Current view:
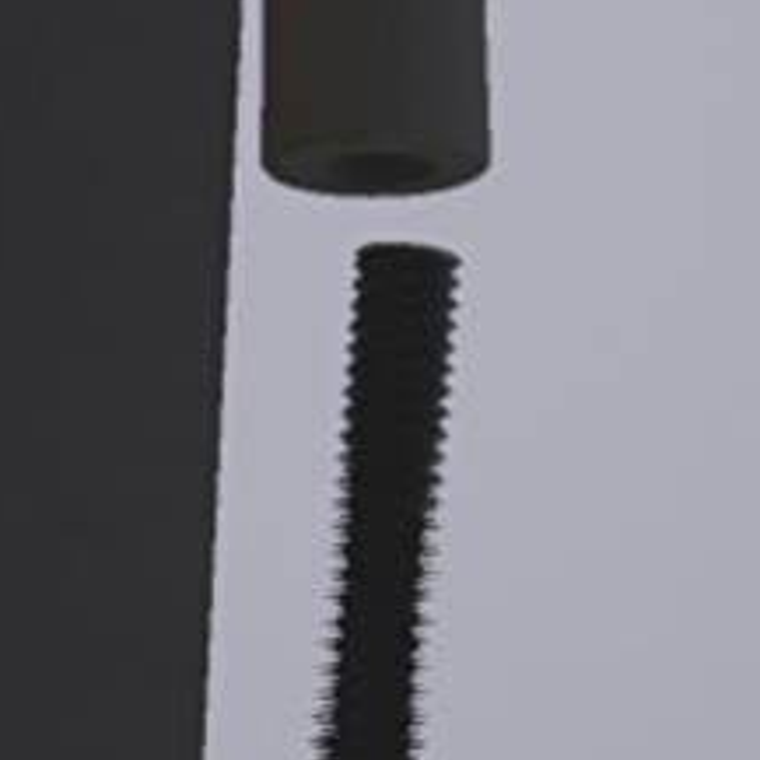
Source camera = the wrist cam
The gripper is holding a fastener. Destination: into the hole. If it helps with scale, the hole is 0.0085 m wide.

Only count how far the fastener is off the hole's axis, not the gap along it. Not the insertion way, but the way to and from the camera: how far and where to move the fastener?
10.5 mm closer to the camera
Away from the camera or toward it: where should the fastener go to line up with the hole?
Toward it
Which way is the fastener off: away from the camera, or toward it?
away
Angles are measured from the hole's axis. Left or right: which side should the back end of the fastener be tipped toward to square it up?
Right
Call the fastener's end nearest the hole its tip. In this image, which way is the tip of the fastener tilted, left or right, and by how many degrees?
Right, 6 degrees
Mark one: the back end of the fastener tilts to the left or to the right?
left
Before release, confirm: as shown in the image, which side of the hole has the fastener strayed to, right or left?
Right
